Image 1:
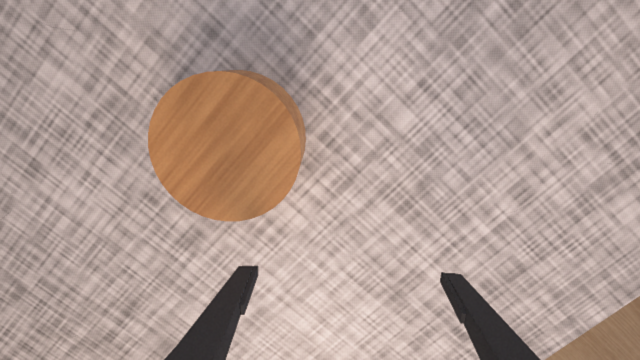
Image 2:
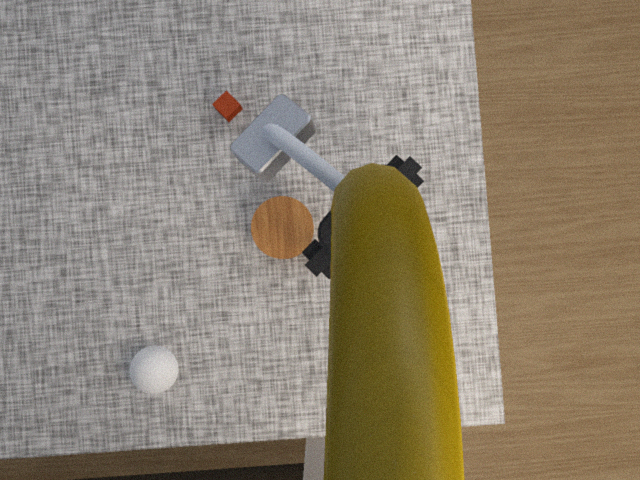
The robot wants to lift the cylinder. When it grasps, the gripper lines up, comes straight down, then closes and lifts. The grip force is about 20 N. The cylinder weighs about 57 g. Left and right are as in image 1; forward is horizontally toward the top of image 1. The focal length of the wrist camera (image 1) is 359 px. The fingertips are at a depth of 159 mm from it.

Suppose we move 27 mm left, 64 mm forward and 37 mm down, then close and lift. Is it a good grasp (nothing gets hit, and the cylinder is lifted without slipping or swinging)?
No
